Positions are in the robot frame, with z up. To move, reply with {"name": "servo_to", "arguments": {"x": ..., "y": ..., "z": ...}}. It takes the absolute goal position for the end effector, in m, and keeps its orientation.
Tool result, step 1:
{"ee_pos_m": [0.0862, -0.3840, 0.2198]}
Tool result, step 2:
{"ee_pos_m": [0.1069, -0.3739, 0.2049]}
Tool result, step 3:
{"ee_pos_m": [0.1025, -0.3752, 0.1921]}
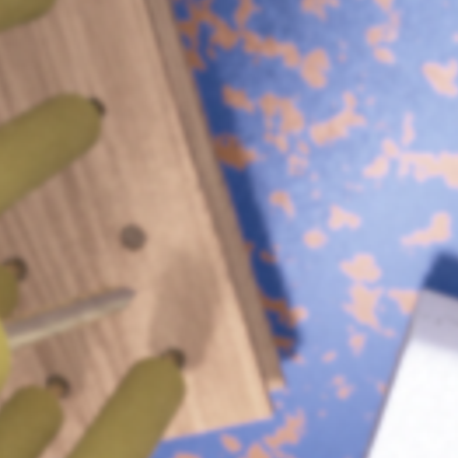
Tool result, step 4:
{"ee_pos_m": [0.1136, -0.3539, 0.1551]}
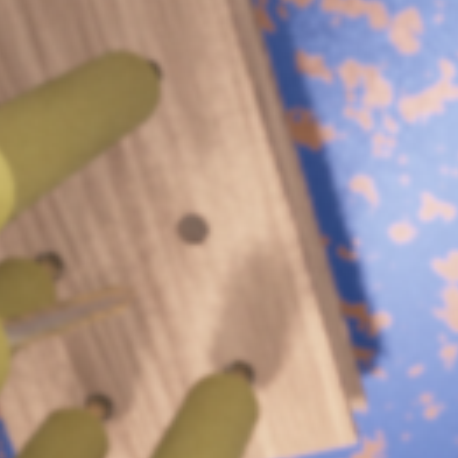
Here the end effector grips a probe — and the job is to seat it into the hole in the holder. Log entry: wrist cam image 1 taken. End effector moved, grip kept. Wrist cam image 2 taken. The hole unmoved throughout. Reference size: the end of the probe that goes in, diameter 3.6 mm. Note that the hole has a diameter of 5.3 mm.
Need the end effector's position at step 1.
[0.0862, -0.3840, 0.2198]
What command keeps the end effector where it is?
{"name": "servo_to", "arguments": {"x": 0.1136, "y": -0.3539, "z": 0.1551}}
